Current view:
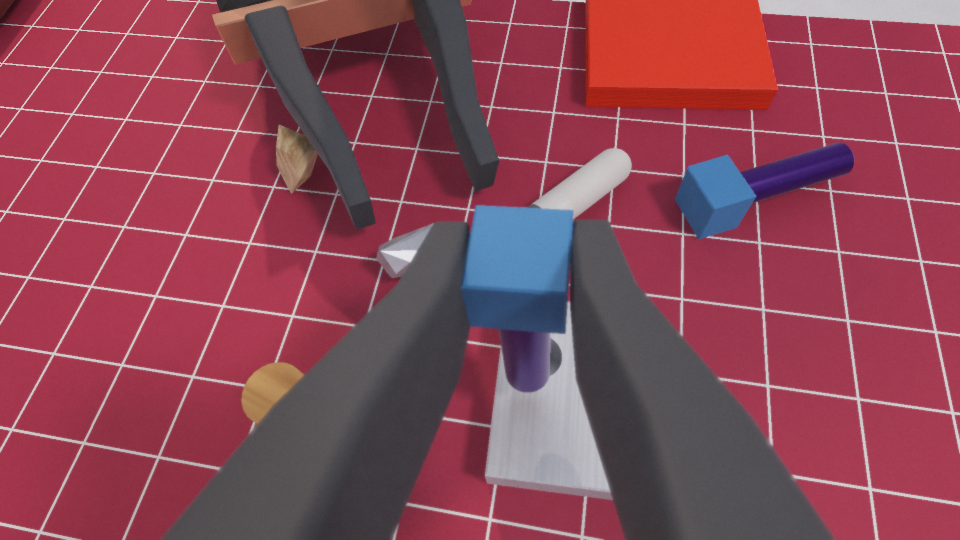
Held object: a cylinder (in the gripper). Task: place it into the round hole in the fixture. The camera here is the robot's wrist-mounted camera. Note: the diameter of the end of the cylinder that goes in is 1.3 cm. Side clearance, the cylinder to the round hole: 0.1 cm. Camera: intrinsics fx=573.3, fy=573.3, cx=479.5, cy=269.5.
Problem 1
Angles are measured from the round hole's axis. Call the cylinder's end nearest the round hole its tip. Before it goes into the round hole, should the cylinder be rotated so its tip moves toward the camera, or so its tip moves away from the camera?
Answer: It should be rotated so its tip moves away from the camera.
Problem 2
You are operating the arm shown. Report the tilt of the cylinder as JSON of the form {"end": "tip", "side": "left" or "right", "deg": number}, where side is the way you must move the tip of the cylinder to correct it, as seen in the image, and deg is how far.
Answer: {"end": "tip", "side": "left", "deg": 3}
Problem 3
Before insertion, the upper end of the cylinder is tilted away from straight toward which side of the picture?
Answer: Left
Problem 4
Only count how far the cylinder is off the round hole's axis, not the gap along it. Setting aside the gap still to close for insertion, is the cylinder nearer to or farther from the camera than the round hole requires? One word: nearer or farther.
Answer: nearer
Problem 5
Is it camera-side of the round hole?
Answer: Yes.
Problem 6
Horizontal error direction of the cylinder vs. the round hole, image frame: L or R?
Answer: L
